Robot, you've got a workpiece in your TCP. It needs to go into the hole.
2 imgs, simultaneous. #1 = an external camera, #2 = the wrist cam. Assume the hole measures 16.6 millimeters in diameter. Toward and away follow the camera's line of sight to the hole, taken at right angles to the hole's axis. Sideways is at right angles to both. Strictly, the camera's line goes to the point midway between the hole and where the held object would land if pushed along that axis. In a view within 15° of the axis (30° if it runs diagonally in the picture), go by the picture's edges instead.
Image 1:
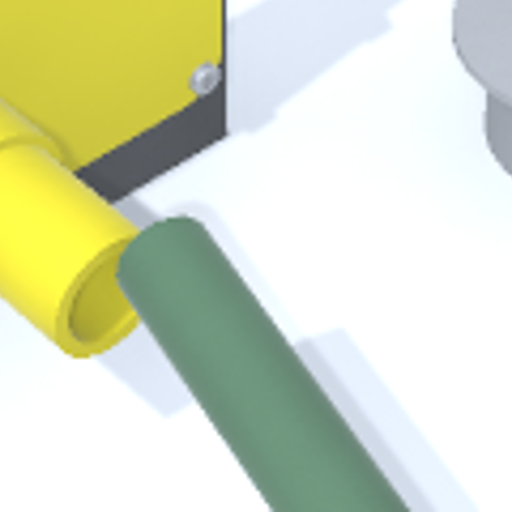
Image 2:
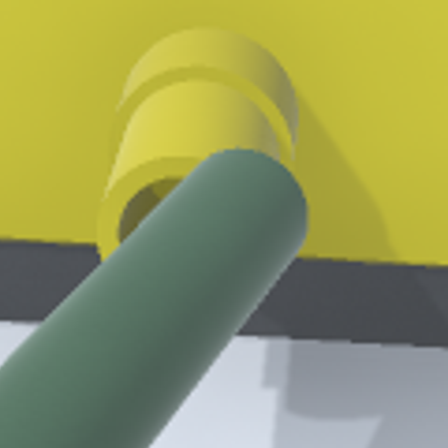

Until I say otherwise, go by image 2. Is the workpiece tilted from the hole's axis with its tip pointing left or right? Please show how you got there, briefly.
Tip at [245, 212]
50 mm back along its center line: [97, 382]
If it were straight, that would be at [215, 404]
The difference has a component of 120.1 px left
At about 9.89 px/mm, that's 120.1 / 9.89 = 12.1 mm
Its back end leans asin(12.1 / 50) = 14° that way, so its tip points right
Answer: right
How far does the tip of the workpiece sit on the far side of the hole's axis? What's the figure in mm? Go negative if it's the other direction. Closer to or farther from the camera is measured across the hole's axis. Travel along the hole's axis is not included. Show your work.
Image 2: tip at [245, 212], hole at [183, 238]
Image 1: tip at [163, 258], hole at [110, 297]
Let g be the gap along the axis, d the offset away from image 2's camera, and s the offset to the right in image 2
s ≈ 7.1 mm
In image 2 it looks -4.9 mm out along the axis: 0.41 g + 0.91 d - 0.03 s = -4.9
In image 1 it looks 2.6 mm out along the axis: 0.82 g + 0.43 d + 0.37 s = 2.6
Solving: g = 3.5 mm, d = -6.7 mm
Answer: -6.7
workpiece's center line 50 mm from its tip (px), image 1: [310, 468]
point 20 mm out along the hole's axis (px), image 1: [192, 366]
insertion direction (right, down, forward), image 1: [-0.69, -0.40, 0.60]
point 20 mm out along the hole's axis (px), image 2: [167, 306]
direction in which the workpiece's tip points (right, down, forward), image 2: [0.26, -0.50, 0.82]
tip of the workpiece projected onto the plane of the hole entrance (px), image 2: [247, 201]
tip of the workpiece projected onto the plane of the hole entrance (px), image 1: [149, 247]
